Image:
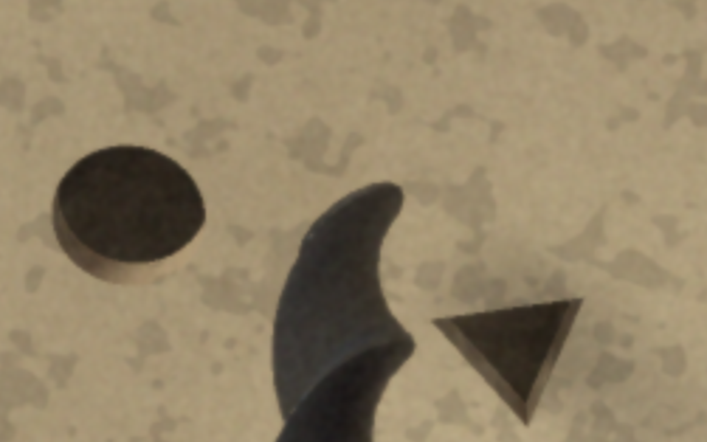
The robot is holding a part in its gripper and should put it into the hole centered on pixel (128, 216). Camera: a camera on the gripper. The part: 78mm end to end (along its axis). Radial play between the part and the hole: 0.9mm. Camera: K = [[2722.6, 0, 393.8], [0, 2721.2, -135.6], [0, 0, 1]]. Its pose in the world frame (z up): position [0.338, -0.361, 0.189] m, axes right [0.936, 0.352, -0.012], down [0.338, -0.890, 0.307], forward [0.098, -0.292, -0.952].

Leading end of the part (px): [351, 226]
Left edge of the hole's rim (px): [52, 204]
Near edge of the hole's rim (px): [138, 146]
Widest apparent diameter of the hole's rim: 154 px
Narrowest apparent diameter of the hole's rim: 139 px
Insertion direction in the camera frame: [0.01, -0.31, 0.95]
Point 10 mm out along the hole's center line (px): [112, 283]
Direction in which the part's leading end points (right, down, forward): [0.01, -0.30, 0.95]
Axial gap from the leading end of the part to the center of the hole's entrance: 6.1 mm
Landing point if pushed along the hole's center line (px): [353, 186]
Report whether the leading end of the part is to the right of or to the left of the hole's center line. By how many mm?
Right, 14.5 mm
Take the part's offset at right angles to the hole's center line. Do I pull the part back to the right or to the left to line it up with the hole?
left
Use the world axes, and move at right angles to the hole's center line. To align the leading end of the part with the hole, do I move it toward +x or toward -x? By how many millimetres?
-x, 13.3 mm
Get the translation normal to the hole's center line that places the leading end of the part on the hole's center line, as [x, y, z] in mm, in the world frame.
[-13.3, -7.4, 0.0]
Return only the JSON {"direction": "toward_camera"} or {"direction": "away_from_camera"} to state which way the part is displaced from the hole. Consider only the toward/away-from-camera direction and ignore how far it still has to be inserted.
{"direction": "toward_camera"}
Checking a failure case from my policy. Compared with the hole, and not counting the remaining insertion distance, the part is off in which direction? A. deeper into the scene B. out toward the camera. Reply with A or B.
B
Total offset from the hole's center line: 15.2 mm
